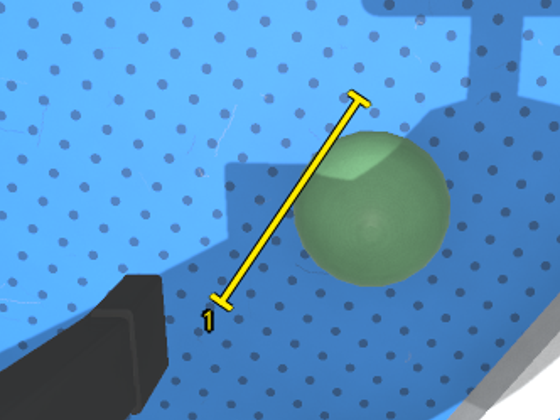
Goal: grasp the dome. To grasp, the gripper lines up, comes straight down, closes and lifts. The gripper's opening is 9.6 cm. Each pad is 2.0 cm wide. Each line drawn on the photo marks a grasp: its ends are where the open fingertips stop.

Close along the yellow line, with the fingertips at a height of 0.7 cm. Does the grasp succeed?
No
